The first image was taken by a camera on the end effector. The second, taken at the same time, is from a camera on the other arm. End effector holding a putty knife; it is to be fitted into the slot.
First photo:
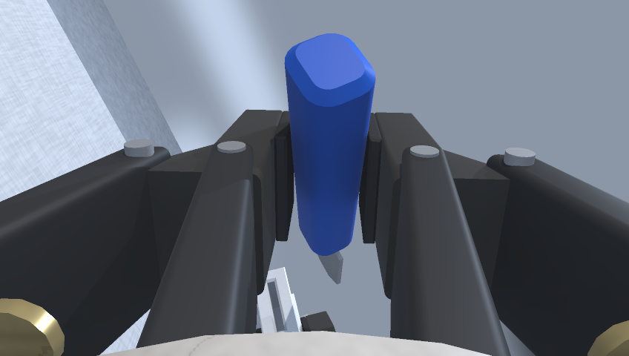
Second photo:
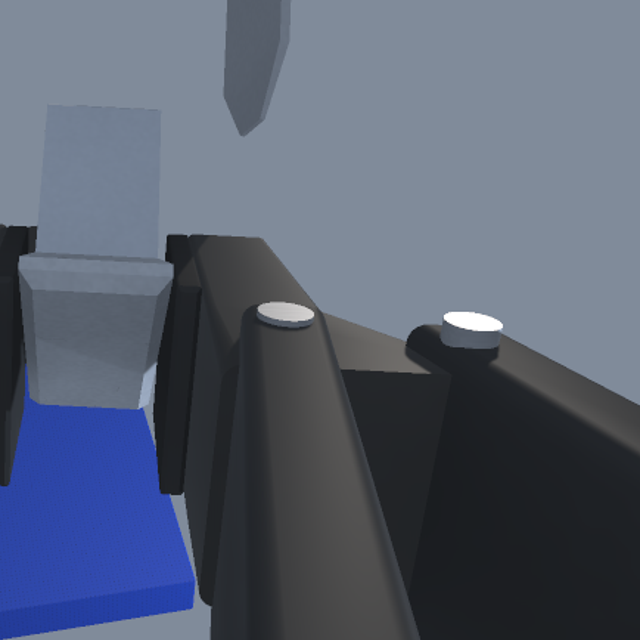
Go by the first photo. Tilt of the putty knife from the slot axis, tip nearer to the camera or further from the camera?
further
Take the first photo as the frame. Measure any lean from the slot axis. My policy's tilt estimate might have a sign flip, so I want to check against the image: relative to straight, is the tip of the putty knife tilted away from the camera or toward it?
The tip is tilted away from the camera.
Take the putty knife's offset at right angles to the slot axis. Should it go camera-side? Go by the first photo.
Yes.
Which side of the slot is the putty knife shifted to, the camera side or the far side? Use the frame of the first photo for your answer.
The far side, 3.3 mm.
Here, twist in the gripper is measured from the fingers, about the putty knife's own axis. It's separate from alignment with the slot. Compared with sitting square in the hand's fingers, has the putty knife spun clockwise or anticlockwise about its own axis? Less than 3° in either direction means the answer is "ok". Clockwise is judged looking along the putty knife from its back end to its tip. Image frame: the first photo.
anticlockwise
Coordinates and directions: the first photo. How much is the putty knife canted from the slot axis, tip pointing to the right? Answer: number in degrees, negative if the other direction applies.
-1
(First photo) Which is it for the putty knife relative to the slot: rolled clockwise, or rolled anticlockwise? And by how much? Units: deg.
13° anticlockwise
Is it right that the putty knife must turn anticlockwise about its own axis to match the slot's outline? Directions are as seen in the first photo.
no
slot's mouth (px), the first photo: (275, 304)
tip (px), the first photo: (324, 266)
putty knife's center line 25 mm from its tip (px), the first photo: (325, 239)
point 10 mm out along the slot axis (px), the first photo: (271, 288)
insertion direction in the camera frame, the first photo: [0.09, 0.72, 0.68]
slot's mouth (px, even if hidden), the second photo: (100, 184)
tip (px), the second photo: (252, 128)
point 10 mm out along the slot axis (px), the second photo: (103, 120)
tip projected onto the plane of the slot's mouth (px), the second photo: (254, 202)
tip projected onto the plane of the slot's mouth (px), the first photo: (327, 285)
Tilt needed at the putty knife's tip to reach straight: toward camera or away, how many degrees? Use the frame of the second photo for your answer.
Toward, 18°
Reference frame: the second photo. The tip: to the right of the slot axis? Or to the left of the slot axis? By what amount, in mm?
19.5 mm right
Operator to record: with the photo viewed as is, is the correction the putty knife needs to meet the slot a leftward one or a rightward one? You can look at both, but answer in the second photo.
Leftward
